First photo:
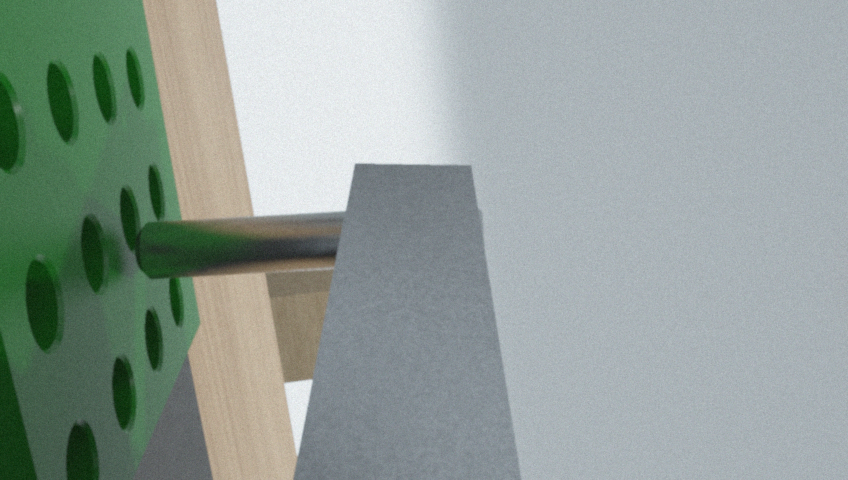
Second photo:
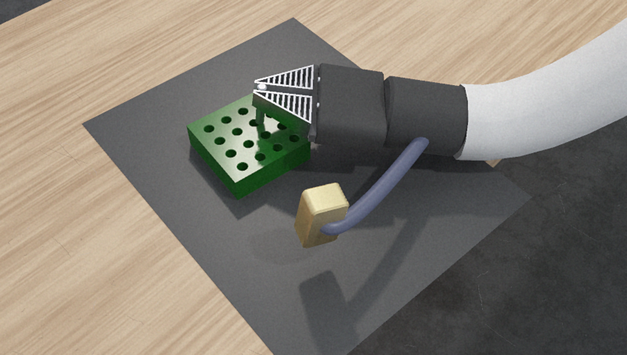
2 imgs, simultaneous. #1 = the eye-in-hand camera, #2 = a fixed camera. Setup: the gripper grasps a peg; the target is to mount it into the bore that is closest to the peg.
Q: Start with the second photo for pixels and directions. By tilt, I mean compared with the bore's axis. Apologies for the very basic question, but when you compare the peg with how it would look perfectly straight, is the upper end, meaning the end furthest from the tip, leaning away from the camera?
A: No

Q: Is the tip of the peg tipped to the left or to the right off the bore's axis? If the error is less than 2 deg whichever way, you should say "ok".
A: Left

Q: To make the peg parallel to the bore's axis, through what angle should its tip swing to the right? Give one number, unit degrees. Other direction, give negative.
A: 5.2

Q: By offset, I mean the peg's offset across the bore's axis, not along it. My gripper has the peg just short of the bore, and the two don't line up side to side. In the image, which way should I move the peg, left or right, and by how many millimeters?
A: Left, 5.4 mm

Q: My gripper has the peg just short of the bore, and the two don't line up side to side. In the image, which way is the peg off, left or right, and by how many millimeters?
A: Right, 5.4 mm
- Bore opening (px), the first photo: (130, 219)
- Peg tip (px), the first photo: (142, 251)
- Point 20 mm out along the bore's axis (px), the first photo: (262, 203)
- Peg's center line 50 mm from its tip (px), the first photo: (476, 231)
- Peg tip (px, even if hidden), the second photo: (259, 121)
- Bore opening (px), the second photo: (254, 122)
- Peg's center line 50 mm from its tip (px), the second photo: (262, 87)
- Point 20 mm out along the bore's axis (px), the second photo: (252, 108)
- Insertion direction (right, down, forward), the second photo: [-0.02, 0.62, 0.78]
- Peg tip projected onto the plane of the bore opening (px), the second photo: (259, 122)
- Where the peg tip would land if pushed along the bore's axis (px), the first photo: (131, 252)

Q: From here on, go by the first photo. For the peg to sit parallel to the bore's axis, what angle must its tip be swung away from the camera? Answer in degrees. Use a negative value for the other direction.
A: -6.7

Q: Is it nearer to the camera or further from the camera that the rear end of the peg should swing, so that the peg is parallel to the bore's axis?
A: Further
